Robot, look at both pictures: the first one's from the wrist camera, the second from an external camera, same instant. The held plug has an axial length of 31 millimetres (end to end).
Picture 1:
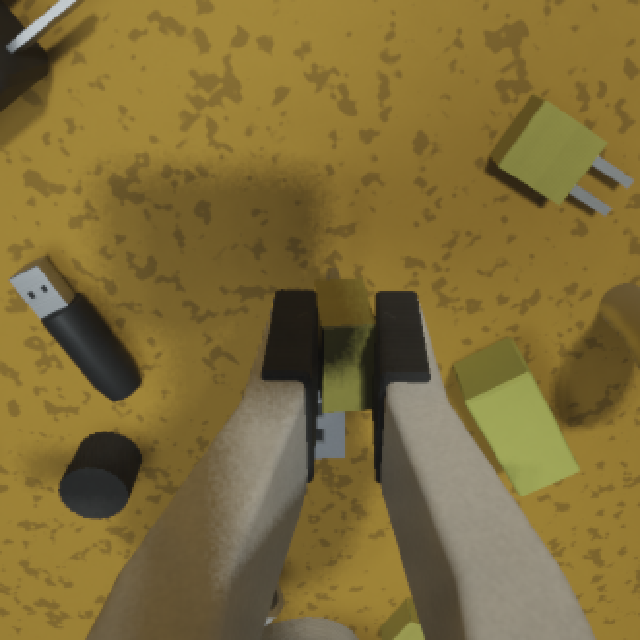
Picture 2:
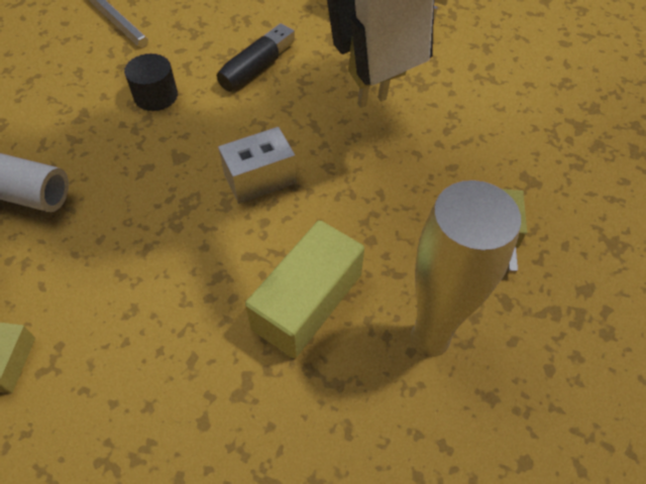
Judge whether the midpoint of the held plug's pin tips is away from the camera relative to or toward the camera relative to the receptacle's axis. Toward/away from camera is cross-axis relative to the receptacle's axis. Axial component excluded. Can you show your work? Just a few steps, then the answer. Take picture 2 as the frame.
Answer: Picture 2: leading end at (372, 101), receptacle at (256, 150)
Picture 1: leading end at (332, 289), receptacle at (315, 423)
Let g be the gap along the axis, d the offset away from picture 2's camera, and s the offset to the right in picture 2
s ≈ 40.8 mm
In picture 2 it looks 12.4 mm out along the axis: 0.68 g + 0.73 d - 0.11 s = 12.4
In picture 1 it looks -27.4 mm out along the axis: 0.63 g - 0.31 d - 0.71 s = -27.4
Solving: g = 9.5 mm, d = 14.3 mm
So: Away
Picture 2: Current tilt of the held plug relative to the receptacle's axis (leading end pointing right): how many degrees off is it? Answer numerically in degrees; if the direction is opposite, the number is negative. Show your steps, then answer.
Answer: Leading end at (372, 101)
10 mm back along its center line: (375, 80)
If it were straight, that would be at (374, 79)
The difference has a component of 1.3 px right
At about 2.96 px/mm, that's 1.3 / 2.96 = 0.4 mm
Its back end leans asin(0.4 / 10) = 2° that way, so its leading end points left
So: -2
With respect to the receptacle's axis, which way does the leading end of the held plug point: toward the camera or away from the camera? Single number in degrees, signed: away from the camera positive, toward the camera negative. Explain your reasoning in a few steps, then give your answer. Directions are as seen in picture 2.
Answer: Leading end at (372, 101)
10 mm back along its center line: (375, 80)
If it were straight, that would be at (374, 79)
The difference has a component of 0.9 px toward the camera
At about 2.03 px/mm, that's 0.9 / 2.03 = 0.4 mm
Its back end leans asin(0.4 / 10) = 2° that way, so its leading end points away from the camera
So: +2
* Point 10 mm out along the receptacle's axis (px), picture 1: (316, 450)
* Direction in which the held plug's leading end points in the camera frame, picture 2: [-0.05, 0.51, 0.86]
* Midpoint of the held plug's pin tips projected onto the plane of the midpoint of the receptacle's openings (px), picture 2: (370, 121)
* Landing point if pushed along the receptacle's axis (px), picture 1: (331, 270)
